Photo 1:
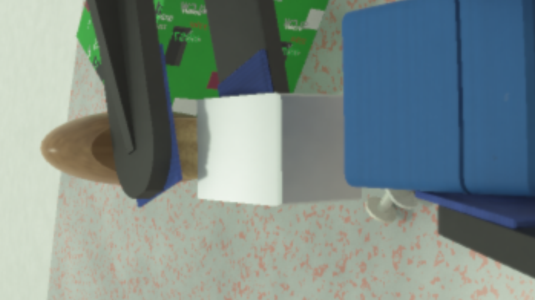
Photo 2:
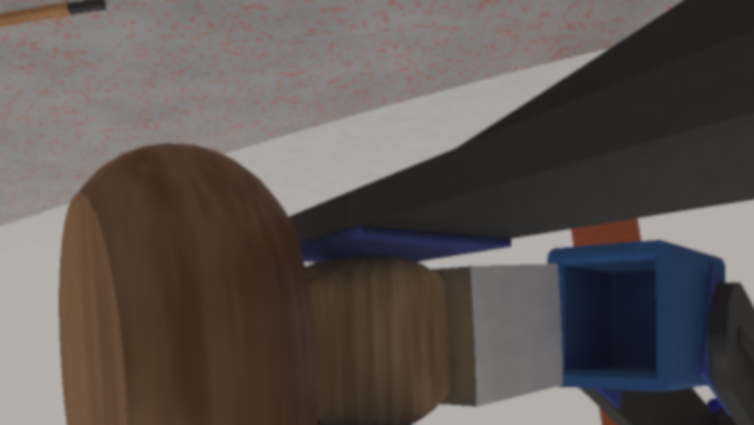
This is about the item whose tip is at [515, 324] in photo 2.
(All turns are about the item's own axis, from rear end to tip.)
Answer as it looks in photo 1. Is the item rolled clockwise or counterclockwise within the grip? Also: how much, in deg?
0°

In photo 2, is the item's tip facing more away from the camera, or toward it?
away
